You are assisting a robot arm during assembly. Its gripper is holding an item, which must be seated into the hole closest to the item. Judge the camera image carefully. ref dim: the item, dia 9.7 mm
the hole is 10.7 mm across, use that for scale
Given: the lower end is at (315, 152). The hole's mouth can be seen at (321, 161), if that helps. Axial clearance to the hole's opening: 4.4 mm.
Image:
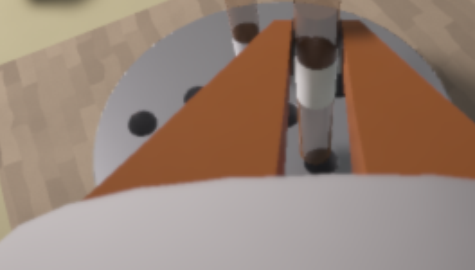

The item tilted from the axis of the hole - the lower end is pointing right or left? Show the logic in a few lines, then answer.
Lower end at (315, 152)
50 mm back along its center line: (316, 64)
If it were straight, that would be at (310, 56)
The difference has a component of 5.8 px right
At about 4.16 px/mm, that's 5.8 / 4.16 = 1.4 mm
Its rear end leans asin(1.4 / 50) = 2° that way, so its lower end points left
=> left
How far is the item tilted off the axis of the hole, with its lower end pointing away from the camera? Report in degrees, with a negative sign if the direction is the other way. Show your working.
If it were straight, the item would be seen about 28° from end-on
It's seen about 25° from end-on
Its rear end leans 28 - 25 = 3° closer to the camera, so its lower end points farther from the camera
=> 3
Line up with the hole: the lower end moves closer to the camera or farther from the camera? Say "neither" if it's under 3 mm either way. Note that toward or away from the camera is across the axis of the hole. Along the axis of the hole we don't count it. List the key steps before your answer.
Lower end at (315, 152), hole at (321, 161)
Gap along the axis ≈ 4.4 mm
Pushed straight in, it lands at (315, 158)
Its miss has a component of 4.0 px farther from the camera
Scale that way ≈ 2.69 px/mm
Offset = 4.0 / 2.69 = 1.5 mm
=> neither
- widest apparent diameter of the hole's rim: 33 px
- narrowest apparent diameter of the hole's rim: 28 px
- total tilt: 3°
